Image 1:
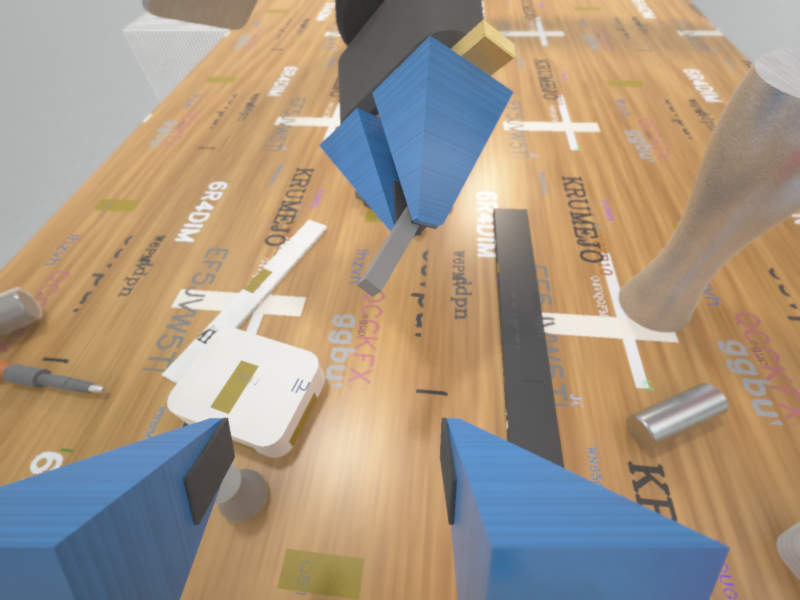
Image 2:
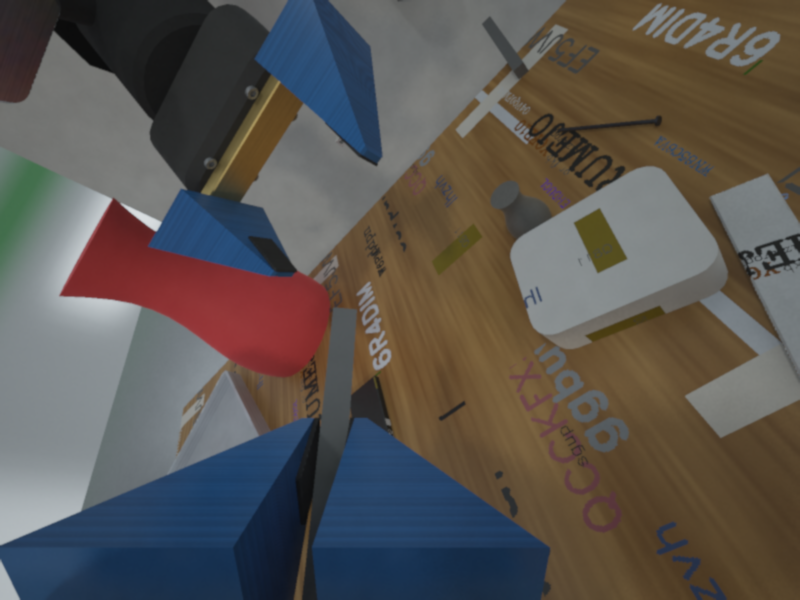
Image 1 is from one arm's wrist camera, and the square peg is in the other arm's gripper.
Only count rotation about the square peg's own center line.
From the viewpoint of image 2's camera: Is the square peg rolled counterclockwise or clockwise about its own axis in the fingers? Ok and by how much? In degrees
10 deg clockwise
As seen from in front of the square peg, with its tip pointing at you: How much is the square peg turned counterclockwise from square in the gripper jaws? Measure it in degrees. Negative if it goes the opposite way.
10
